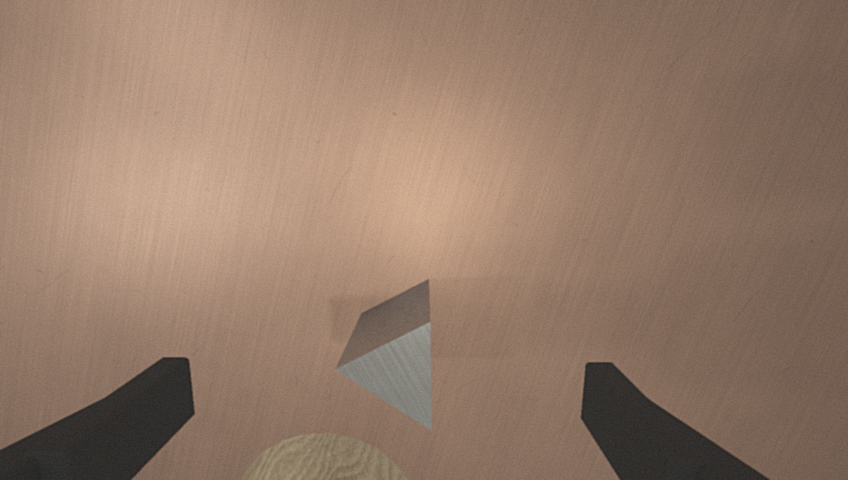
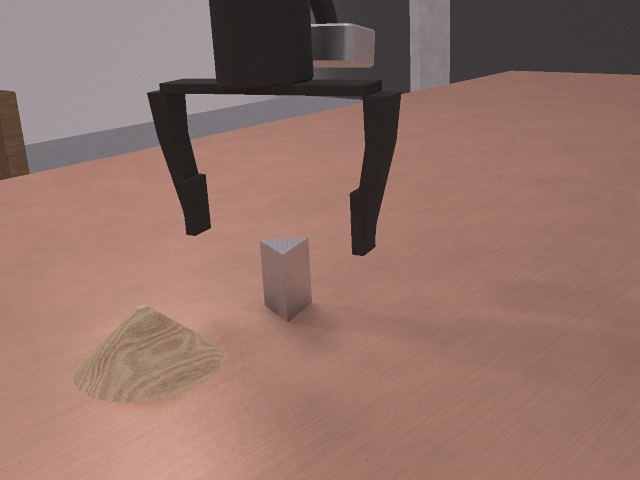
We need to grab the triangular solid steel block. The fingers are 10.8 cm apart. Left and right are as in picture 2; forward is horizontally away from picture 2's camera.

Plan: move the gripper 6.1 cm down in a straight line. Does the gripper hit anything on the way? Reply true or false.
true
